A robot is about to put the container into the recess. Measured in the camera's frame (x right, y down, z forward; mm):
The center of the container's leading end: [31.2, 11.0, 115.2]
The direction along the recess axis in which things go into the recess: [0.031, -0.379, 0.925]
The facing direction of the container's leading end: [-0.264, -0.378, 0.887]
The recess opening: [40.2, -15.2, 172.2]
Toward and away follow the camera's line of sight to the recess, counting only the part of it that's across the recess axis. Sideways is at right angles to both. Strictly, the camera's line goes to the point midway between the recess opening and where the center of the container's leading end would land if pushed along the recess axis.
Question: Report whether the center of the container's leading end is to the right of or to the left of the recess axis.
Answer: left

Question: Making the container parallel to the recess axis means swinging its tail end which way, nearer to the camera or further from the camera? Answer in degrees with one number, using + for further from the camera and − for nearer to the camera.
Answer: -10

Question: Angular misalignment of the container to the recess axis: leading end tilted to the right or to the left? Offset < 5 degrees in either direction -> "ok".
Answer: left
